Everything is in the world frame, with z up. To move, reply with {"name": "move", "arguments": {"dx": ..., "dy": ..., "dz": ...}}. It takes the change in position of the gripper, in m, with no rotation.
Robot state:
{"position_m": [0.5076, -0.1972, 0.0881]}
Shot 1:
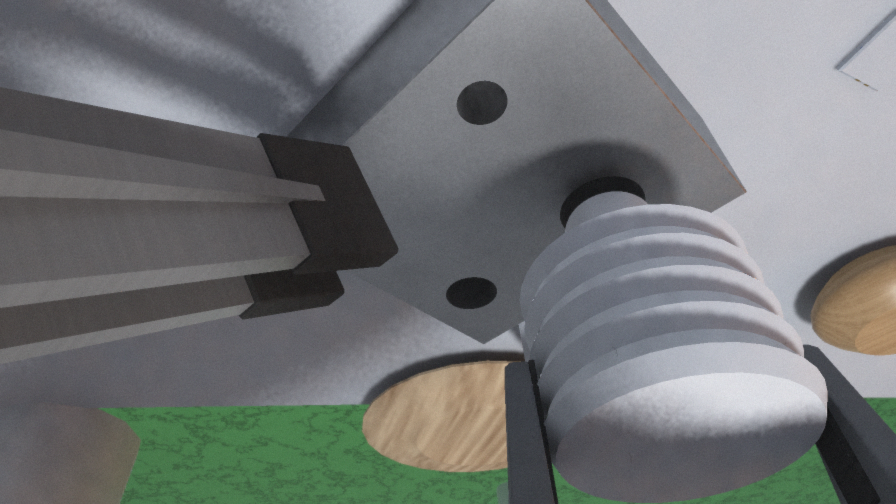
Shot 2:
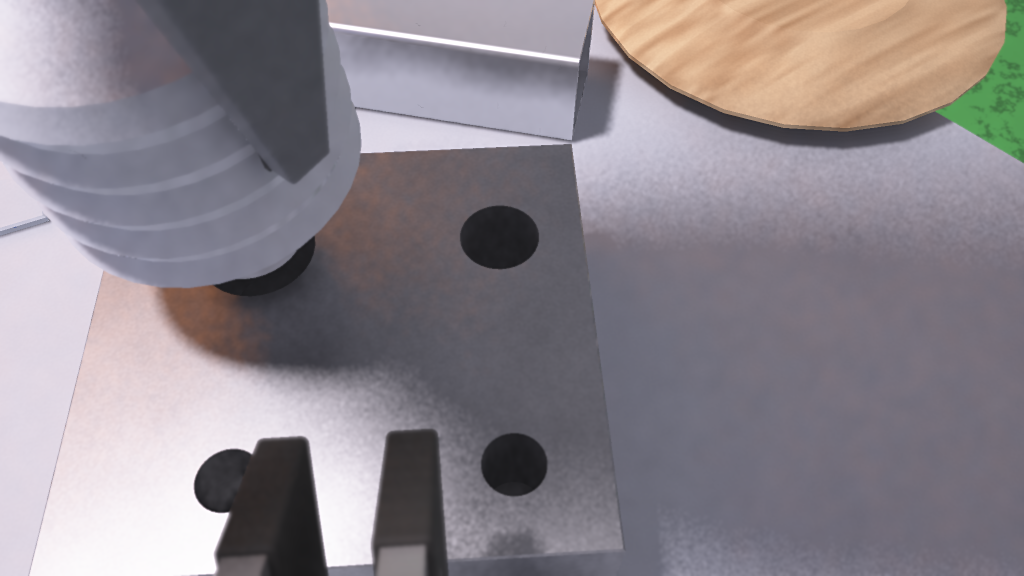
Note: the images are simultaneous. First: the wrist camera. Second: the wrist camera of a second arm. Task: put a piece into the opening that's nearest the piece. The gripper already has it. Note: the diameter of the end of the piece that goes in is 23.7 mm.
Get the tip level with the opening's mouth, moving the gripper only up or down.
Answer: {"name": "move", "arguments": {"dx": 0.0000, "dy": 0.0000, "dz": -0.0061}}
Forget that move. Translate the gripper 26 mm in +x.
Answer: {"name": "move", "arguments": {"dx": 0.0260, "dy": 0.0000, "dz": 0.0000}}
